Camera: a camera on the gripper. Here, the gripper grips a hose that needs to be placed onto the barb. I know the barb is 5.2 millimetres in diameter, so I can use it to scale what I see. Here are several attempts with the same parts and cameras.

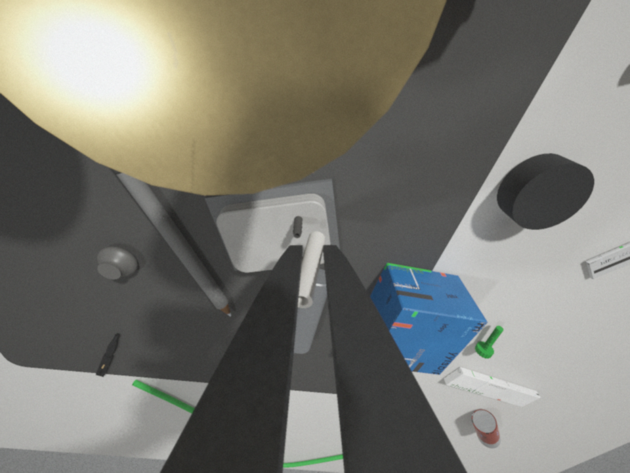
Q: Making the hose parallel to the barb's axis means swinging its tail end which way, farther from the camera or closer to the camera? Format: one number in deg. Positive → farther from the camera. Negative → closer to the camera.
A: -0.6
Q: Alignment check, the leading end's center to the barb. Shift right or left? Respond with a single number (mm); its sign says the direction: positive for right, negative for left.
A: -10.6
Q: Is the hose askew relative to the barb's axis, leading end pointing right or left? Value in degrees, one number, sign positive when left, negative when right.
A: -8.8
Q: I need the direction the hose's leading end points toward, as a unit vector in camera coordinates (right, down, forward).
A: [0.14, -0.57, 0.81]
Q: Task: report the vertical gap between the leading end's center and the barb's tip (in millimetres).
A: 0.8

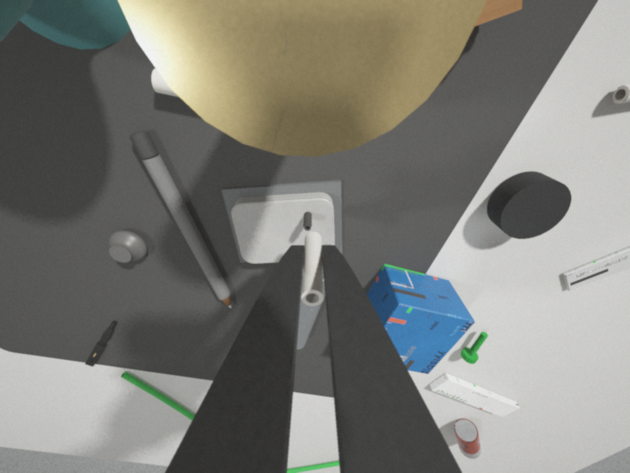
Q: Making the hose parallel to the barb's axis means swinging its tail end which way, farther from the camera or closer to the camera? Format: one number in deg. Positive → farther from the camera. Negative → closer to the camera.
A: -0.3
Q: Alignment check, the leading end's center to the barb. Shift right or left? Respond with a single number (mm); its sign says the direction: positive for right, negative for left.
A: -3.2
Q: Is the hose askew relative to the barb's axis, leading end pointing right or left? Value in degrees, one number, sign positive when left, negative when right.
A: -0.4
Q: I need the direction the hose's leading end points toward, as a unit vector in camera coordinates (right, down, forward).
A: [0.00, -0.54, 0.84]
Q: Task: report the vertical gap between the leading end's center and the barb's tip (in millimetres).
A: 13.5

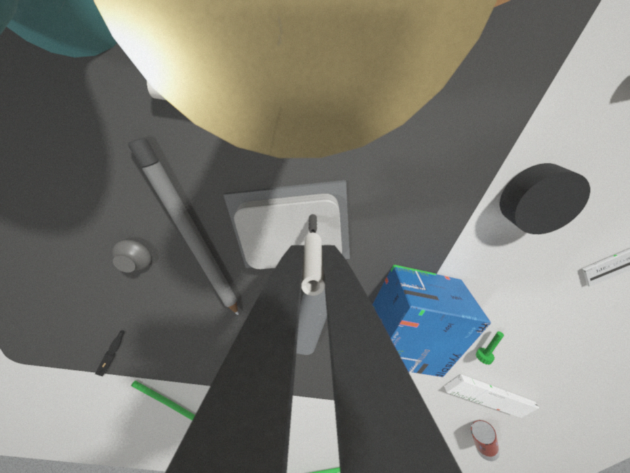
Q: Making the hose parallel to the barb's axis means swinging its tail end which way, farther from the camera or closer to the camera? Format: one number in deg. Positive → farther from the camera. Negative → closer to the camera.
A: 9.2
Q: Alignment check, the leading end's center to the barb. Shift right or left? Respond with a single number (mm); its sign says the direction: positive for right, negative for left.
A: 0.1
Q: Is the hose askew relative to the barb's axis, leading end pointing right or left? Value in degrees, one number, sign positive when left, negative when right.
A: 0.1
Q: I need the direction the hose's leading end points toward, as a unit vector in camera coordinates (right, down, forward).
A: [-0.01, -0.39, 0.92]
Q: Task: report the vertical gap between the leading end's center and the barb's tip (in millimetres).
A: 7.8

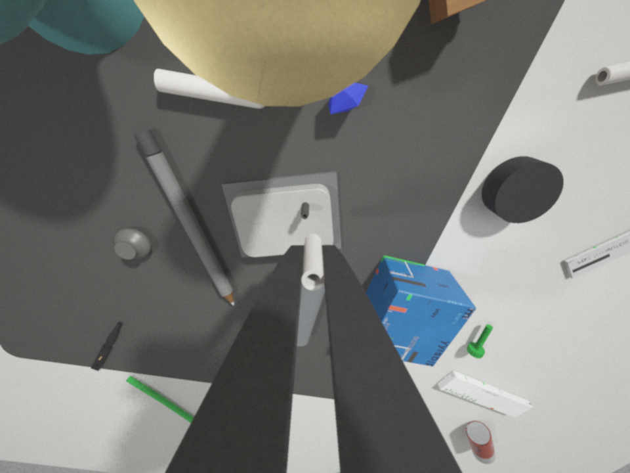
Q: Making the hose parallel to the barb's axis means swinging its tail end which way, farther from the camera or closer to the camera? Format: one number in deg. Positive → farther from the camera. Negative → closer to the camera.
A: 10.4
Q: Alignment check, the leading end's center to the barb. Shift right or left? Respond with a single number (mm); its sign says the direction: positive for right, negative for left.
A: -5.0
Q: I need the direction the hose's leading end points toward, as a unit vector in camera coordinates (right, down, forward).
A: [-0.01, -0.32, 0.95]
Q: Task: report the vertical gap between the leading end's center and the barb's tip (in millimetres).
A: 20.9

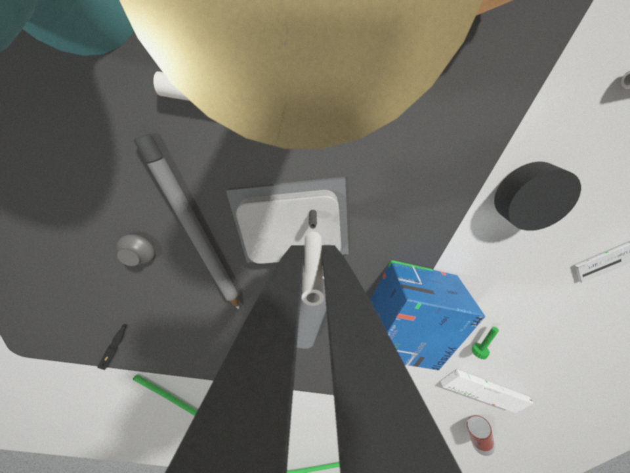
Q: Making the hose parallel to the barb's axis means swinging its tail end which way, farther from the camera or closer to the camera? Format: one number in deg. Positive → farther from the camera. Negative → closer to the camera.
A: 0.0
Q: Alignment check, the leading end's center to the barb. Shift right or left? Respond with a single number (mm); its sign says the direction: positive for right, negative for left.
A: 0.0
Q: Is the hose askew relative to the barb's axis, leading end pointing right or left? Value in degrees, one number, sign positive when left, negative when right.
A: 0.0
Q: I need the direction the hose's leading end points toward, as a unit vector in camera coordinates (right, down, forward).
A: [-0.01, -0.53, 0.85]
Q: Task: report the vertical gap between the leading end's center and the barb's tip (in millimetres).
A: 13.7

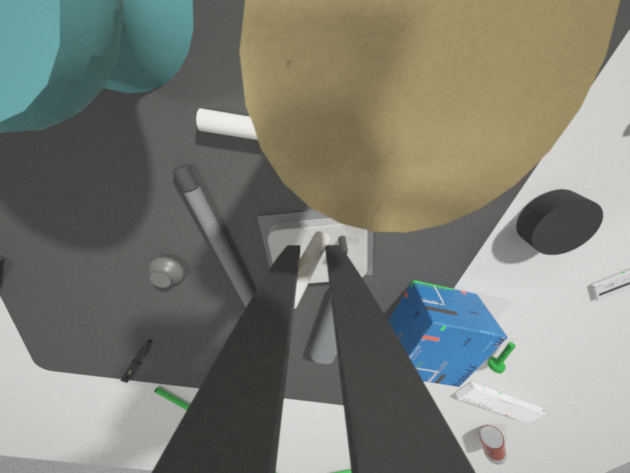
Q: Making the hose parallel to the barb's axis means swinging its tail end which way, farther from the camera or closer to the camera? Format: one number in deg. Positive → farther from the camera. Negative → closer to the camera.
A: -5.0
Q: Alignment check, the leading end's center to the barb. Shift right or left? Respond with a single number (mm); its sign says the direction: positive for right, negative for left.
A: 11.7
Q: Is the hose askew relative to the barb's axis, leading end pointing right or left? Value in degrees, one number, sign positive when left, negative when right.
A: -21.5
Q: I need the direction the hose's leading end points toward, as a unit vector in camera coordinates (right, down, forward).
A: [0.35, -0.60, 0.72]
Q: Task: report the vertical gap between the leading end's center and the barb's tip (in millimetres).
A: 10.4

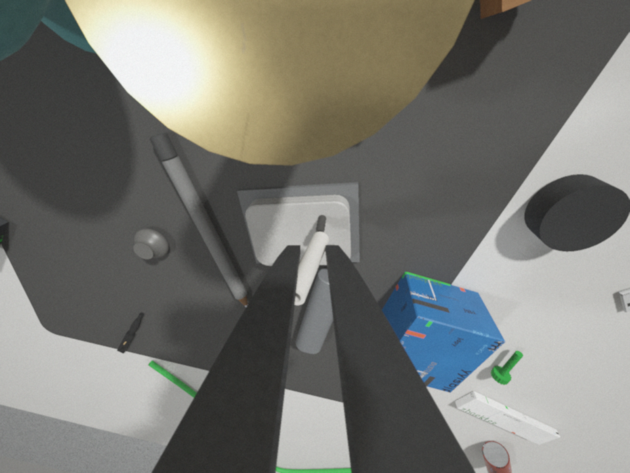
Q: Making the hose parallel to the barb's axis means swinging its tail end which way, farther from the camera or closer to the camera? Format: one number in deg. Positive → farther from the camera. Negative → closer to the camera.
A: -1.9
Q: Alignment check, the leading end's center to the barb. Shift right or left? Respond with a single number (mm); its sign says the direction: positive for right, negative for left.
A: -1.2
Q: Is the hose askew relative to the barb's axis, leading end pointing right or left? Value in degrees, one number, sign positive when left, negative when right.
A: -8.9
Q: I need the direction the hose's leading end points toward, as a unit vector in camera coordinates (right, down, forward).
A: [0.26, -0.53, 0.81]
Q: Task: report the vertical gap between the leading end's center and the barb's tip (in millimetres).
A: 6.8
